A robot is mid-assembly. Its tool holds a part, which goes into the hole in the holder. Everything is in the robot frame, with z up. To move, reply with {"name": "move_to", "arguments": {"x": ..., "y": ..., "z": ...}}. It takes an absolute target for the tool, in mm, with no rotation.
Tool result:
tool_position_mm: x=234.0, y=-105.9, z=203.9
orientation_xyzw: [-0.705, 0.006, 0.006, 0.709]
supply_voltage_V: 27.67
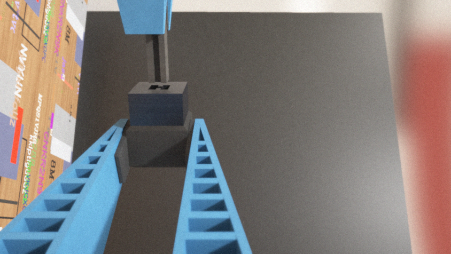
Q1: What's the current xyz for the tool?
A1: x=234.0, y=-105.9, z=203.9
